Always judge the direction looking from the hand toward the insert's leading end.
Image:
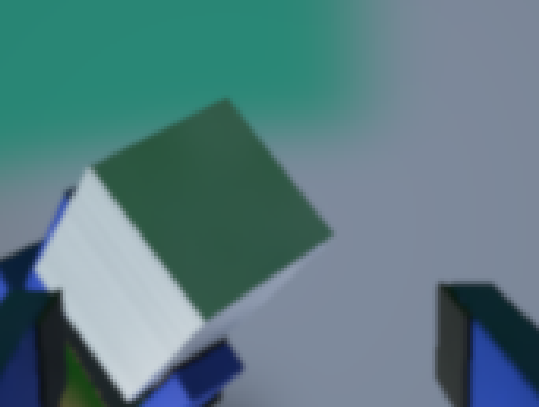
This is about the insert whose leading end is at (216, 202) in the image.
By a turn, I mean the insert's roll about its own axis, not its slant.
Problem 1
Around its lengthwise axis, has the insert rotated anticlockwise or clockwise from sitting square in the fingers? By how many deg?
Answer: 4° clockwise

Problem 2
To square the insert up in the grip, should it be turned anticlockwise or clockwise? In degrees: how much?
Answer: 4° anticlockwise
